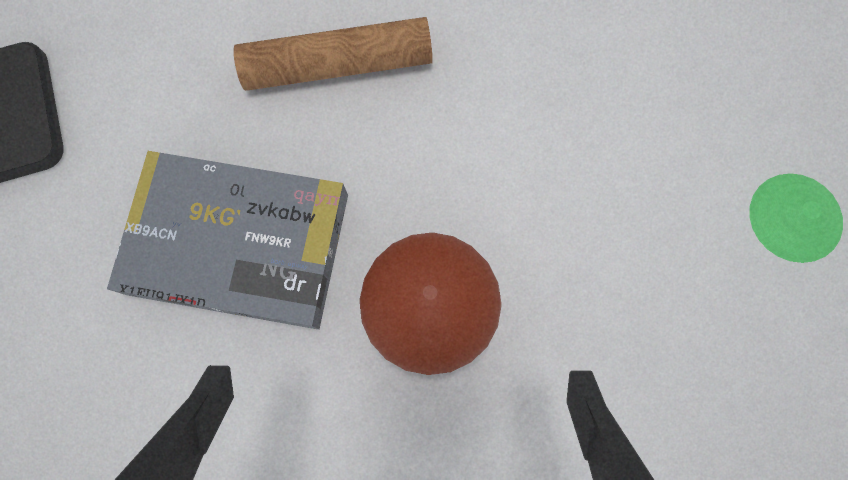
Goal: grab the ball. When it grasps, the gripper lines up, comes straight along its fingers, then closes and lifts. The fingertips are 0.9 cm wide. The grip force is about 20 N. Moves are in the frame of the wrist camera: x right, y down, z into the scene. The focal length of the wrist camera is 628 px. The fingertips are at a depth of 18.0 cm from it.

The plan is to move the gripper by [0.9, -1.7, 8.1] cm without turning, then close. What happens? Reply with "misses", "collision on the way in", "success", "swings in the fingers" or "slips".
success

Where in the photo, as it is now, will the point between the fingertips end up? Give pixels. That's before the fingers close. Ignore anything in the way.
[428, 297]
